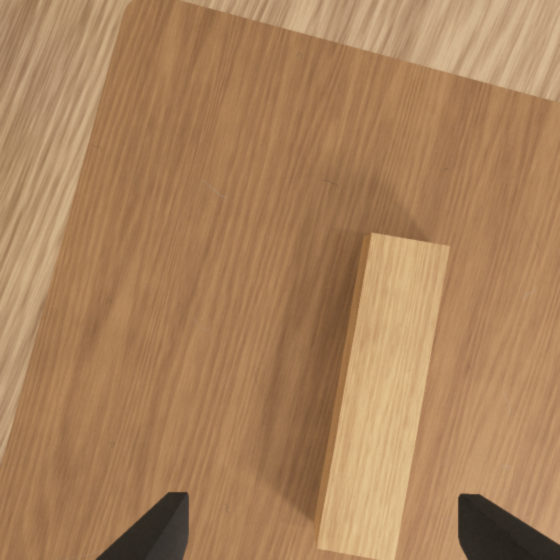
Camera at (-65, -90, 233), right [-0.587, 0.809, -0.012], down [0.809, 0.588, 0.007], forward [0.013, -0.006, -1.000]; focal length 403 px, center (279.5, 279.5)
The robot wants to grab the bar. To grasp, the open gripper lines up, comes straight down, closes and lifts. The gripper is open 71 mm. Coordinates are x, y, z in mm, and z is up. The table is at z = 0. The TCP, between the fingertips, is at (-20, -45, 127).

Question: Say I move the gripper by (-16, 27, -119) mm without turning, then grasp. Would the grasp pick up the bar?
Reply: Yes.

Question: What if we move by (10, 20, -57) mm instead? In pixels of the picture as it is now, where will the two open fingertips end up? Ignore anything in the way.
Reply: (248, 481) and (423, 482)

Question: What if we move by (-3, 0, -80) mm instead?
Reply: (233, 408) and (387, 409)

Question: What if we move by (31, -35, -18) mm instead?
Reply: (52, 495) and (281, 496)

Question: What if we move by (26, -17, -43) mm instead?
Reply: (139, 475) and (329, 476)

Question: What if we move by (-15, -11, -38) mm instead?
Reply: (214, 401) and (412, 402)
